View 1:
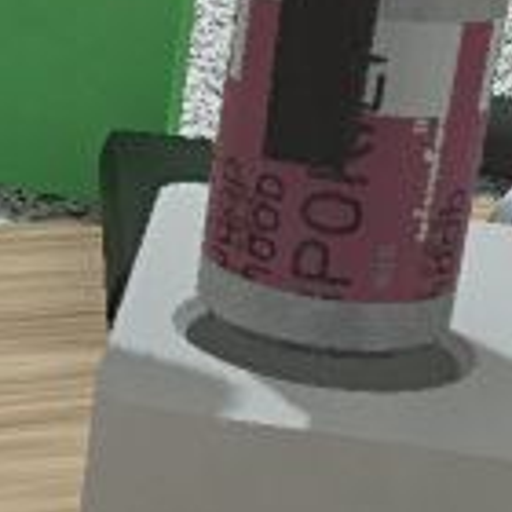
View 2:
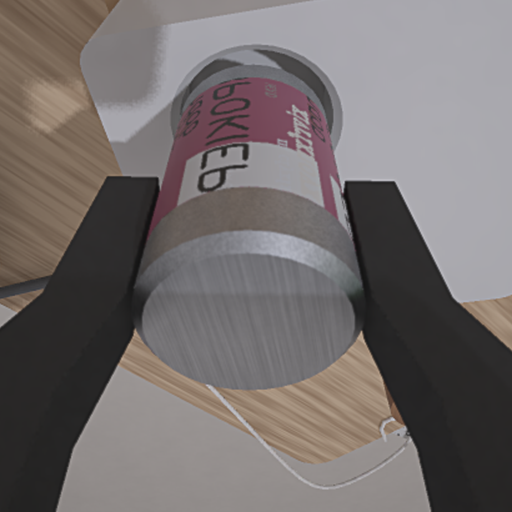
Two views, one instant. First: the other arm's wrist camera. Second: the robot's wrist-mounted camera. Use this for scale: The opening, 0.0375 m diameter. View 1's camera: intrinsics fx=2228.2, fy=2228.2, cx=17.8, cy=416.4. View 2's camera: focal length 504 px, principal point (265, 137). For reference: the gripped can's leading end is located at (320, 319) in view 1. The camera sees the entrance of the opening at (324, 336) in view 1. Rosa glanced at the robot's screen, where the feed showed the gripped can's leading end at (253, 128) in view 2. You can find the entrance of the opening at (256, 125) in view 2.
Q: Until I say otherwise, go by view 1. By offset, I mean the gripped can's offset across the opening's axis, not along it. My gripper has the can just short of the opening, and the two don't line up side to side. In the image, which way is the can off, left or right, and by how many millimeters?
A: Left, 0.9 mm
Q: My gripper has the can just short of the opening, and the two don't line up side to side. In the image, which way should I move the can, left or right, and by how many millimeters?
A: Right, 0.9 mm
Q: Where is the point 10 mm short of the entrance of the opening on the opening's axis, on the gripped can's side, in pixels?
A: (335, 266)
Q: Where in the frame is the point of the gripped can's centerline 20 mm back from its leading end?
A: (343, 176)
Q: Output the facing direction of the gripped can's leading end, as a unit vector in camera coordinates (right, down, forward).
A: [-0.10, 0.92, 0.37]
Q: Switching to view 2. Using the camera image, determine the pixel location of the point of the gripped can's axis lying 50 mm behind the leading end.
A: (249, 298)
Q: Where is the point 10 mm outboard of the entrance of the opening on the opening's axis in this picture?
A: (256, 148)
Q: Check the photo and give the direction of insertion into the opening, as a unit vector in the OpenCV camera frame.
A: [-0.01, -0.53, 0.85]
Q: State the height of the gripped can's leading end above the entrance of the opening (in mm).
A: 2.5 mm
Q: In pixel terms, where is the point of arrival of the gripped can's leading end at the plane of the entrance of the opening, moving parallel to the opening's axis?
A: (253, 122)
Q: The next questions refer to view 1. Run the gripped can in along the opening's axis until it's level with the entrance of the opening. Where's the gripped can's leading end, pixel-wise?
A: (317, 336)
